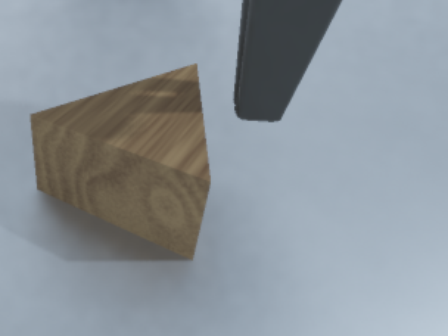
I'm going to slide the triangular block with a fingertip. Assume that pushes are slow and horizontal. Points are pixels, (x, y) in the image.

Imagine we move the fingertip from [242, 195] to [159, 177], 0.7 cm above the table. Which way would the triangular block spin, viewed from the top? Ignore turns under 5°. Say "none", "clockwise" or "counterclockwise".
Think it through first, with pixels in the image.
In the image, it goes mostly left.
The center of mass is at [141, 152]. Projected to the push's height, it's at [139, 173].
The push's line passes through the center of mass.
Pushing left, through the center of mass, slides it with almost no turn.
Answer: none
